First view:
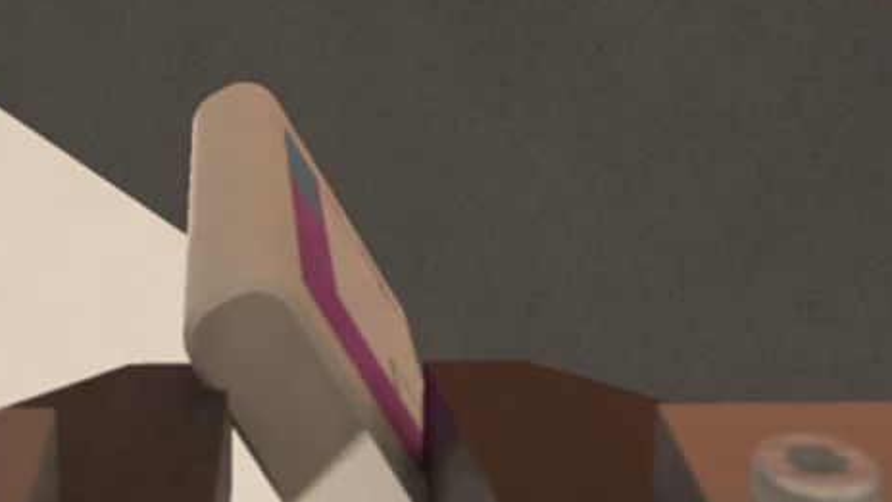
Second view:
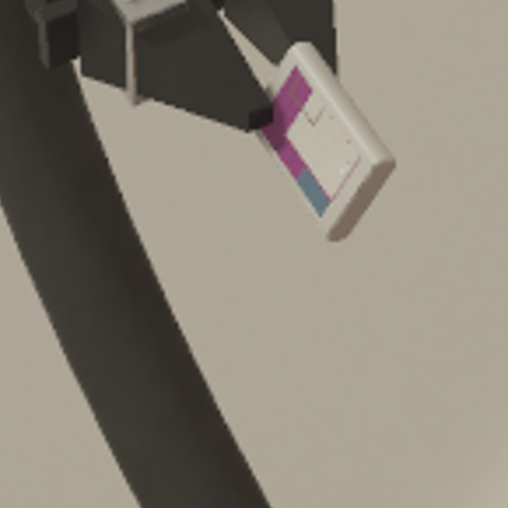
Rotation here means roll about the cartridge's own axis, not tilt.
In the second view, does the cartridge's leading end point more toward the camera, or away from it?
toward
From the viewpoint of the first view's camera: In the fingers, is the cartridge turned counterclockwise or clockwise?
counterclockwise
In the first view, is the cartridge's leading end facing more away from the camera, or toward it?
away
